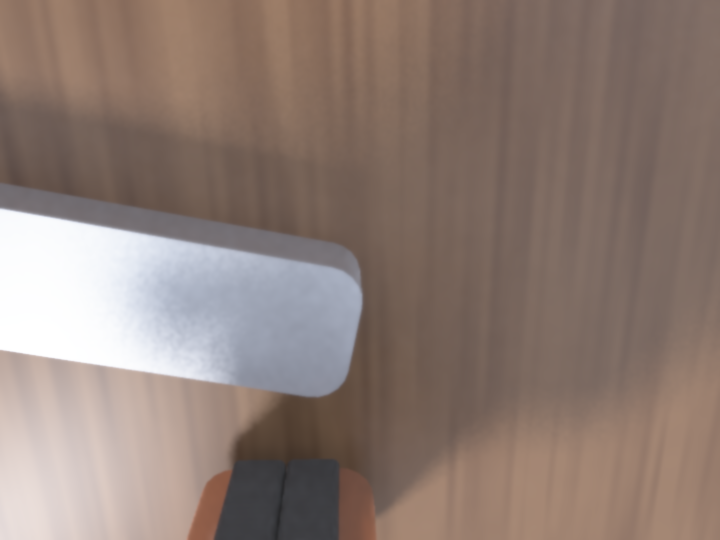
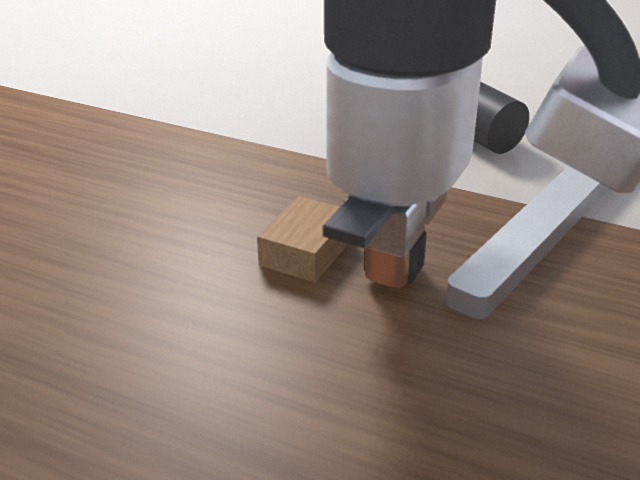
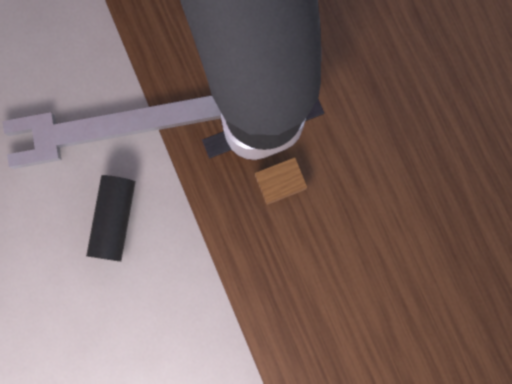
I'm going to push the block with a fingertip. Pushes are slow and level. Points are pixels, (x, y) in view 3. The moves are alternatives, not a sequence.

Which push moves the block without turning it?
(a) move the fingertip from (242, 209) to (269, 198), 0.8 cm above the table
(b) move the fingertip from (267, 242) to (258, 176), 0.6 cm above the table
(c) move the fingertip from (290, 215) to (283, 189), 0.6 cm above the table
(c)

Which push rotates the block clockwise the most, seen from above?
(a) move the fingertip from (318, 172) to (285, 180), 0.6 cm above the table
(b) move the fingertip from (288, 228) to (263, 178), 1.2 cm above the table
(b)

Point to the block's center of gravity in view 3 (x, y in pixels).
(280, 181)

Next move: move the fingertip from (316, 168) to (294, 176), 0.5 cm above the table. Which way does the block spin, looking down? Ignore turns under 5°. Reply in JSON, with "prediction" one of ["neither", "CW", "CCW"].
{"prediction": "neither"}

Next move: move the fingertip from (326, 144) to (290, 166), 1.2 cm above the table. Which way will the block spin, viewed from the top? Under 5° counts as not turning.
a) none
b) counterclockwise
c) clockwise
b

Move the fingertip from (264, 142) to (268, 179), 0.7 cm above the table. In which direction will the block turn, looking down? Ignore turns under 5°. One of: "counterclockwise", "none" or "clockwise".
counterclockwise

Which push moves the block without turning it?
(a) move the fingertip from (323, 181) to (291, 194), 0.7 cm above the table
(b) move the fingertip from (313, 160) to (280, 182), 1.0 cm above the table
(b)

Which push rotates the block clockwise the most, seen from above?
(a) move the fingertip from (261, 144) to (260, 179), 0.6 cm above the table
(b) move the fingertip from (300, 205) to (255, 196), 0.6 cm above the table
(b)

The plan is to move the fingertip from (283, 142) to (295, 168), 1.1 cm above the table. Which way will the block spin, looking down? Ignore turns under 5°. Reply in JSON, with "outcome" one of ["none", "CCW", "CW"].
{"outcome": "CW"}

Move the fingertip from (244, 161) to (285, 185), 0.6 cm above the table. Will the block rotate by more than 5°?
Yes

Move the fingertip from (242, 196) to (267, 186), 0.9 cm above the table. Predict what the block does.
It slides along with almost no turn.

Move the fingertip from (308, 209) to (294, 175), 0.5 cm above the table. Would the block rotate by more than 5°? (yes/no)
yes
